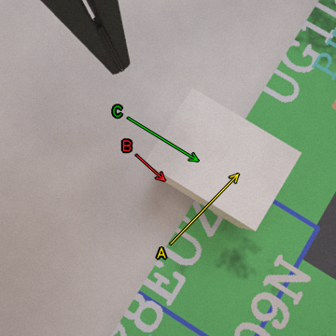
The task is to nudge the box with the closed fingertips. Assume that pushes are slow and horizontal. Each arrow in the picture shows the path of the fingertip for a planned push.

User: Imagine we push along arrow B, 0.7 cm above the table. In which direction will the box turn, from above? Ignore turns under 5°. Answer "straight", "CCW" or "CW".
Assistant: CCW
